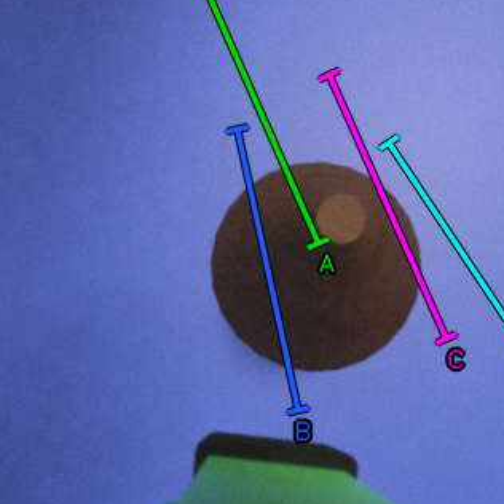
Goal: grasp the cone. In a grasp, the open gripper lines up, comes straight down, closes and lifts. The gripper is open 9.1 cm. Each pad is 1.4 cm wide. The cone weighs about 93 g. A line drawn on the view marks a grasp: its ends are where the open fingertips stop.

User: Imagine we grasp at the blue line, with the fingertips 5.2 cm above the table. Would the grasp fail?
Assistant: Yes
